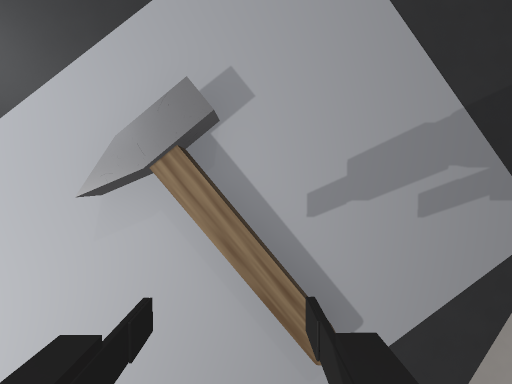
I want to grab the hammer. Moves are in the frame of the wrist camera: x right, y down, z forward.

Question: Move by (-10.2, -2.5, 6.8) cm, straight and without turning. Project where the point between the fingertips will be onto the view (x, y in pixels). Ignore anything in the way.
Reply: (105, 232)

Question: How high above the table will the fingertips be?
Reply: 1.6 cm

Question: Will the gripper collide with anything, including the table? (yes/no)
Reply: no

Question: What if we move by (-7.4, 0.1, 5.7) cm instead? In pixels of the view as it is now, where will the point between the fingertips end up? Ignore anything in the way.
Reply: (133, 272)

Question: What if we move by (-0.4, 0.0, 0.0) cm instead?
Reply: (220, 313)

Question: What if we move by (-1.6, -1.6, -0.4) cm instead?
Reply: (191, 281)

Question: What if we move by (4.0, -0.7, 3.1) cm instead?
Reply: (303, 275)
